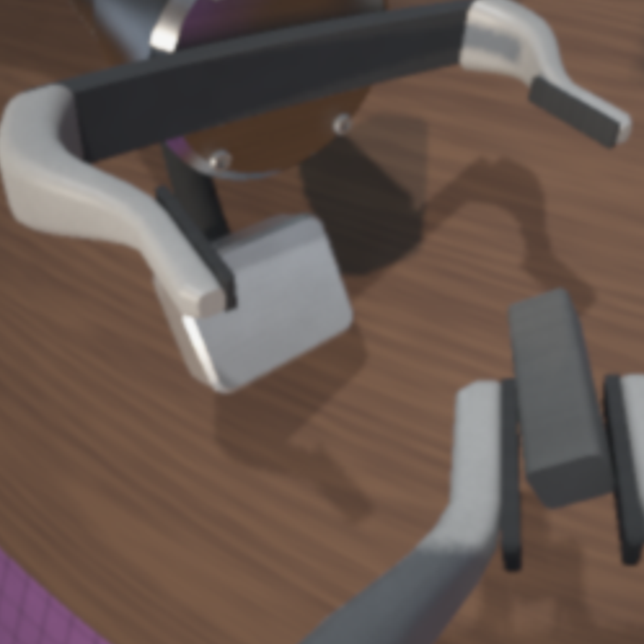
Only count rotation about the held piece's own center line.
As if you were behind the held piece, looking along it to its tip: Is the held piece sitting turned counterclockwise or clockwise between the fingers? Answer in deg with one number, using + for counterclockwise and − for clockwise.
19

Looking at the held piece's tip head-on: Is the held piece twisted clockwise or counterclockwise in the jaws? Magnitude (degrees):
Clockwise, 19°

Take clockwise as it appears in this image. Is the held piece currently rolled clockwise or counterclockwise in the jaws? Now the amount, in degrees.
Counterclockwise, 19°

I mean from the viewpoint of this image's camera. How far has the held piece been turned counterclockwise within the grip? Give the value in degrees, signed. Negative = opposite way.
19
